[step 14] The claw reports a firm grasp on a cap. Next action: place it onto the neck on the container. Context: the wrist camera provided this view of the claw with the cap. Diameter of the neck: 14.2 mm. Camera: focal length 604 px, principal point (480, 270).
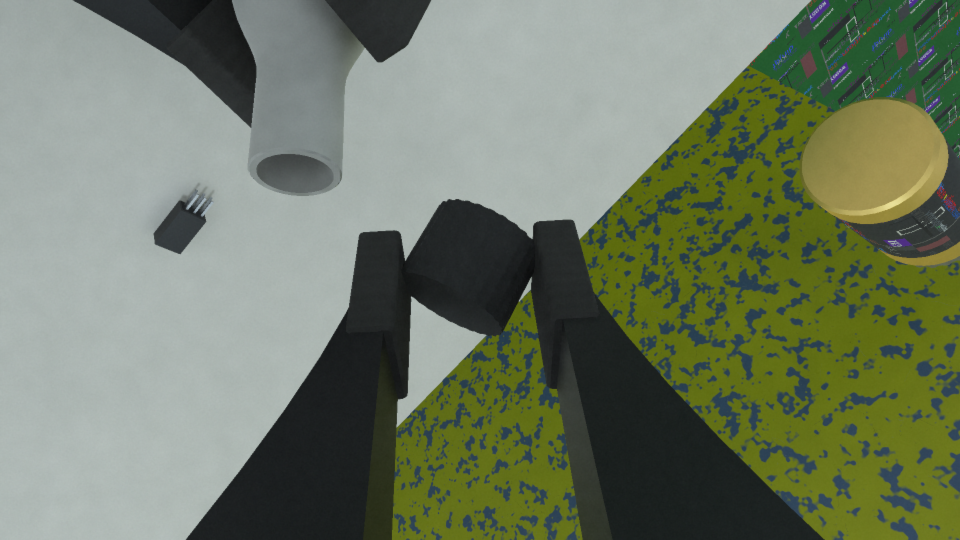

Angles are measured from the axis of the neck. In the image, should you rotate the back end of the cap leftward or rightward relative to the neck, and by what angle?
Rightward, 30°
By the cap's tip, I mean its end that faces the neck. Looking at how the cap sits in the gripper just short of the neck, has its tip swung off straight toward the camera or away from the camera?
Its tip has swung 5° toward the camera.
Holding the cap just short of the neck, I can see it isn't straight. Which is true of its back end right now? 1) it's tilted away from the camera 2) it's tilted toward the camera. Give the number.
1
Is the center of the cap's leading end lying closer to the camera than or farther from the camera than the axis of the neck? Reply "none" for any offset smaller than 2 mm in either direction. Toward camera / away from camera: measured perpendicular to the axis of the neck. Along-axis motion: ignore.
farther
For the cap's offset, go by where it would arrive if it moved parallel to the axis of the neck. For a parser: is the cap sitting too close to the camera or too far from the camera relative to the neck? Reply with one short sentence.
It is too far from the camera.
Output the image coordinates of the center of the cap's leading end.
(488, 234)
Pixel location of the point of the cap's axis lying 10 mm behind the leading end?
(462, 281)
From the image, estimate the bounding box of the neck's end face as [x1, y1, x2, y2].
[247, 149, 341, 196]
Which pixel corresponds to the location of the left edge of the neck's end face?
(248, 173)
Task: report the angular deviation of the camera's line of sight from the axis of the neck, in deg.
59°
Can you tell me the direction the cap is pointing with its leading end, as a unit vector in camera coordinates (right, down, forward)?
[0.46, -0.83, 0.33]
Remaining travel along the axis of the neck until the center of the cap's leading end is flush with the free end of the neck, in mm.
5.3 mm
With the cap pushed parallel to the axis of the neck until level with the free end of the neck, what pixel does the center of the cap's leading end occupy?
(486, 208)
